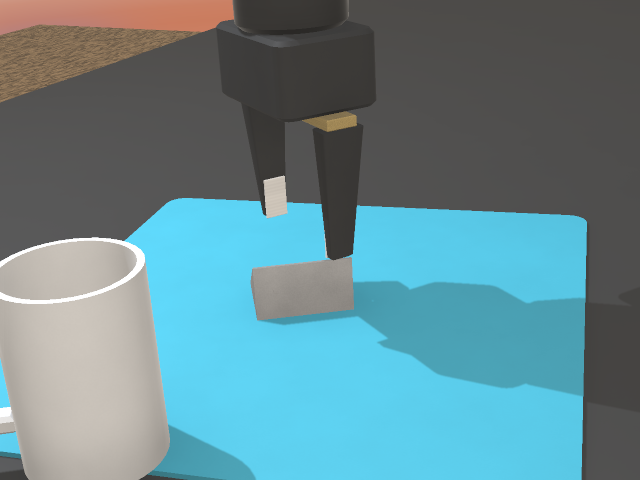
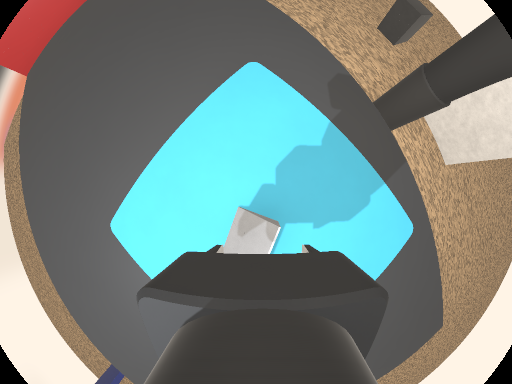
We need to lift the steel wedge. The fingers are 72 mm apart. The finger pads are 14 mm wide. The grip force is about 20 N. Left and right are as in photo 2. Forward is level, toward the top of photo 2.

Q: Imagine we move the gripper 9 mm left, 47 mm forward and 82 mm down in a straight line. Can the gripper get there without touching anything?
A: No.
